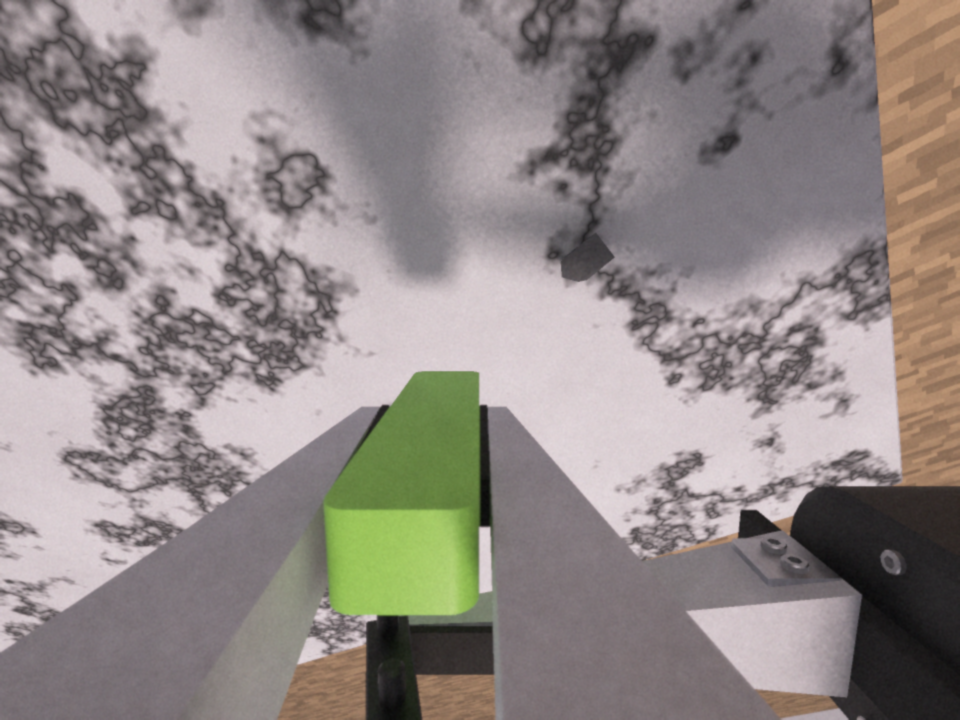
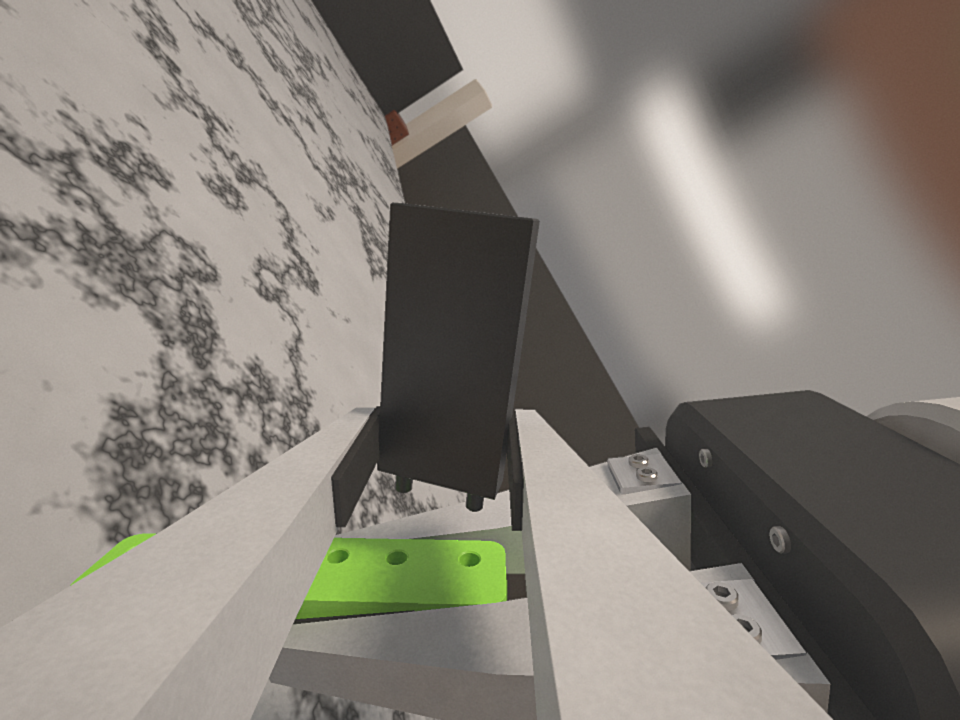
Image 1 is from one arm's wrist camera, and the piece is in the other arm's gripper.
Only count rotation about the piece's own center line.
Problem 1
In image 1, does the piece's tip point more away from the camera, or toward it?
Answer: Toward
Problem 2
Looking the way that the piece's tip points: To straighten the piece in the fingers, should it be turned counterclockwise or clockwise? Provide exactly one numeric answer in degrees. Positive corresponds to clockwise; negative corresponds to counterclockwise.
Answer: -13
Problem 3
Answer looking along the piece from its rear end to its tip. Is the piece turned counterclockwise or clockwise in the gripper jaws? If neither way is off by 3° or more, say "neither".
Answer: Clockwise
